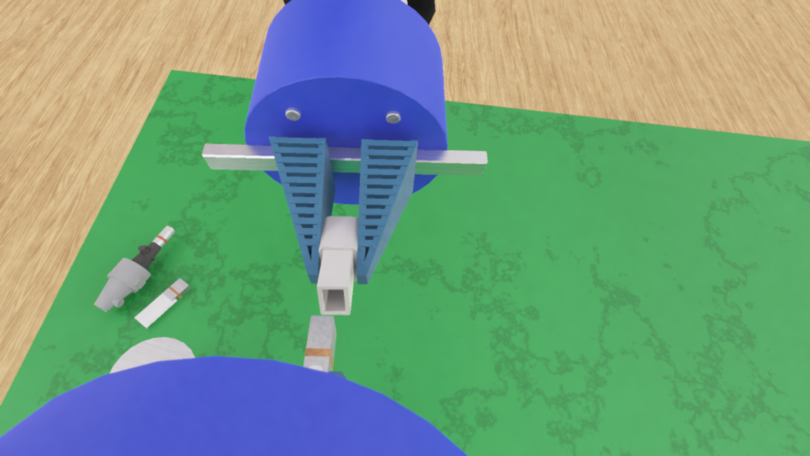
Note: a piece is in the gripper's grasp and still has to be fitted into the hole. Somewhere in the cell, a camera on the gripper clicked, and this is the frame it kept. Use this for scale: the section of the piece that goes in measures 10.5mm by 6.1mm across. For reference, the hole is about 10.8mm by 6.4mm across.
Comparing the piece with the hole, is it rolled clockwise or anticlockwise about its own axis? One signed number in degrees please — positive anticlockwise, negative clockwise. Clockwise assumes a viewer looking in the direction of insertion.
-1
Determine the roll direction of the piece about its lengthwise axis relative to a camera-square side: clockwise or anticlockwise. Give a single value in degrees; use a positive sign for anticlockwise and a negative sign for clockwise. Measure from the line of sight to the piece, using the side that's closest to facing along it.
8
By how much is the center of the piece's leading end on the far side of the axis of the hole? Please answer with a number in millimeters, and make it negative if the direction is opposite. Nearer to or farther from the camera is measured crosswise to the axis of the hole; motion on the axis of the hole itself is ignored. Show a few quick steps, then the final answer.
Tip at (324, 323), hole at (334, 301)
Gap along the axis ≈ 12.0 mm
Pushed straight in, it lands at (329, 290)
Its miss has a component of 10.4 px nearer to the camera
Scale that way ≈ 2.1 px/mm
Offset = 10.4 / 2.1 = 5.0 mm
Final answer: -5.0
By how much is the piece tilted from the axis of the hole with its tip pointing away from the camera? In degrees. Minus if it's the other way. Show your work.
Tip at (324, 323)
10 mm back along its center line: (319, 359)
If it were straight, that would be at (319, 356)
The difference has a component of 3.5 px further from the camera
At about 2.06 px/mm, that's 3.5 / 2.06 = 1.7 mm
Its tail end leans asin(1.7 / 10) = 10° that way, so its tip points nearer to the camera
Final answer: -10
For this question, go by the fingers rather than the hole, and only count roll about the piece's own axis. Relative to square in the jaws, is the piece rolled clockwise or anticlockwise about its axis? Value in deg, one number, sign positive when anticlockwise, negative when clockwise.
-3
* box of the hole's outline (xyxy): [321, 289, 345, 312]
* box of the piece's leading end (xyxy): [311, 315, 336, 331]
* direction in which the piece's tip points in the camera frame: [0.00, -0.78, 0.62]
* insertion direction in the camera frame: [-0.02, -0.66, 0.75]
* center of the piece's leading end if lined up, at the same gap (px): (329, 334)
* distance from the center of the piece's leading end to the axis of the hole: 5.3 mm
